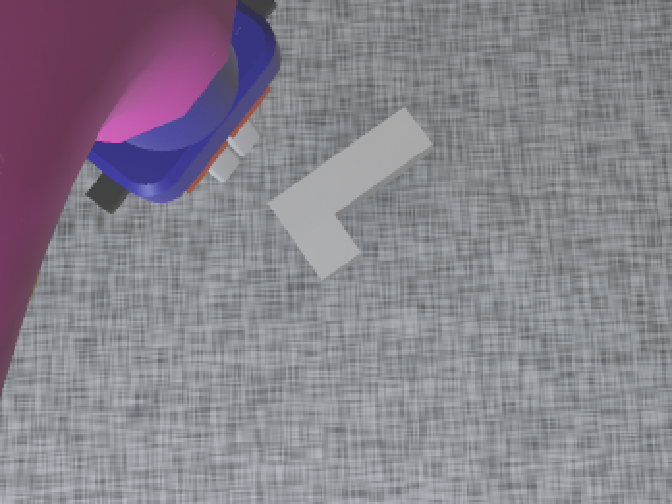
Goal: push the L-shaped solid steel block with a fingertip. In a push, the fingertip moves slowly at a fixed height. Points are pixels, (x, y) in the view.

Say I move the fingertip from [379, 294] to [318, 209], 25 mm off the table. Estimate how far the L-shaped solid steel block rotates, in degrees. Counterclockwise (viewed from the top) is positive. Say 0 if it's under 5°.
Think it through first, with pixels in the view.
In the view, it goes mostly up.
The center of mass is at [346, 192].
The push's line passes left of the center of mass.
Pushing up, left of the center of mass, turns it clockwise.
Answer: -36
